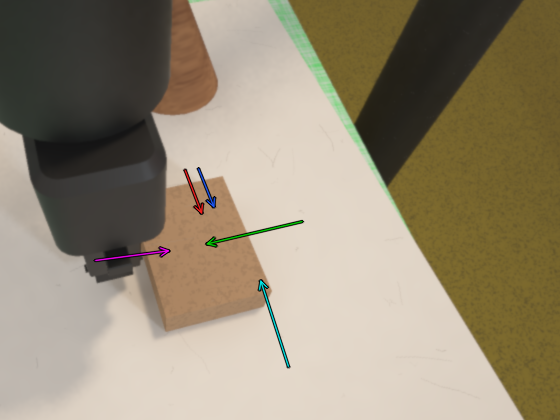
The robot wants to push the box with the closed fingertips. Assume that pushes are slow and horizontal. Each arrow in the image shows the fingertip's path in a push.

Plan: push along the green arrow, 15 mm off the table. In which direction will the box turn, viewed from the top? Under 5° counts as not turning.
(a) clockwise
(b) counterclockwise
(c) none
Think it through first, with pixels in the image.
The push goes from (302, 221) to (207, 243).
In the image, it goes mostly left.
The center of mass is at (195, 250).
The push's line passes through the center of mass.
Pushing left, through the center of mass, slides it with almost no turn.
Answer: c
